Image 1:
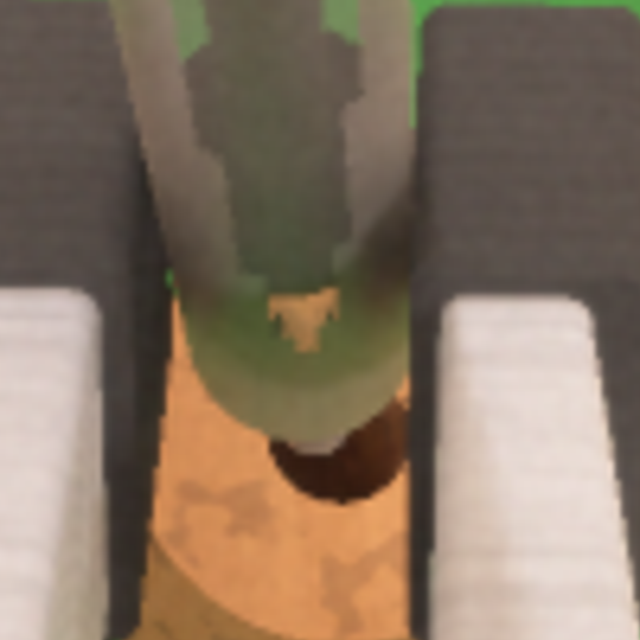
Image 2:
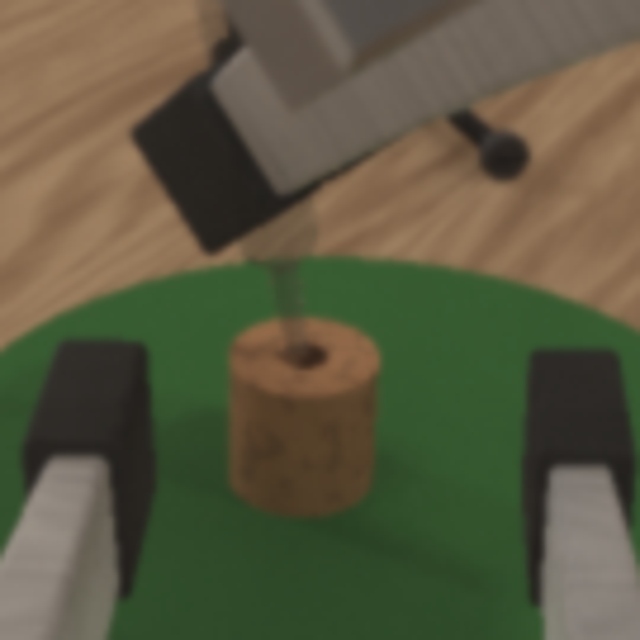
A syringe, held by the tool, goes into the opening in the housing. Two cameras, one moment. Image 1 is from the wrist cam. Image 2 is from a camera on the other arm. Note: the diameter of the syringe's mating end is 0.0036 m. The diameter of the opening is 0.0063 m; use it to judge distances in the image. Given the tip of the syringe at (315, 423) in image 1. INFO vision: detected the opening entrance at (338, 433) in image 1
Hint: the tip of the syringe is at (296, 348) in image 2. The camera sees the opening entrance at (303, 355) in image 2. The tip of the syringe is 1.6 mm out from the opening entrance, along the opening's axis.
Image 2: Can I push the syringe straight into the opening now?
No. Tilt the syringe's tail end 8° right and 8° to the far side, pivoting on its tip. Then slide it straight in.
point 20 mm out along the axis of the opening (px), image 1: (428, 315)
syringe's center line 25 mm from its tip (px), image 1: (295, 269)
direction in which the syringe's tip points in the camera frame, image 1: [-0.01, 0.31, 0.95]
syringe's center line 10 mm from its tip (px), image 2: (286, 284)
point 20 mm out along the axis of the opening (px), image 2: (307, 211)
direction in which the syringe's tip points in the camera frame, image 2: [0.08, 0.76, 0.65]
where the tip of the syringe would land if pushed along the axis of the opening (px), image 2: (296, 359)
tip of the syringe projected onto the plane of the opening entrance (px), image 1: (308, 431)
